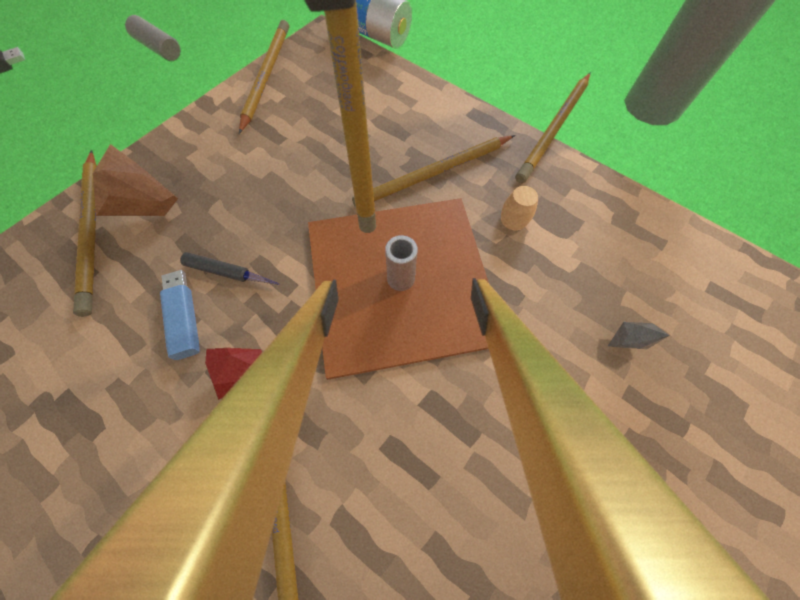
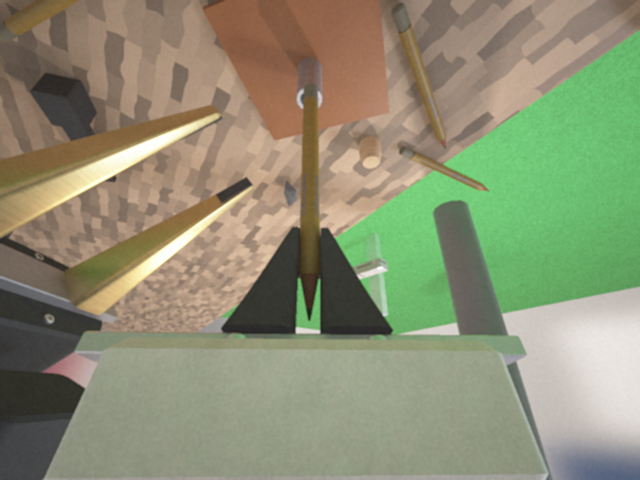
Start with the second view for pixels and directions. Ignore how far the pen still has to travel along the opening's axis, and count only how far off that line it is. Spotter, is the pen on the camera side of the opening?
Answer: Yes
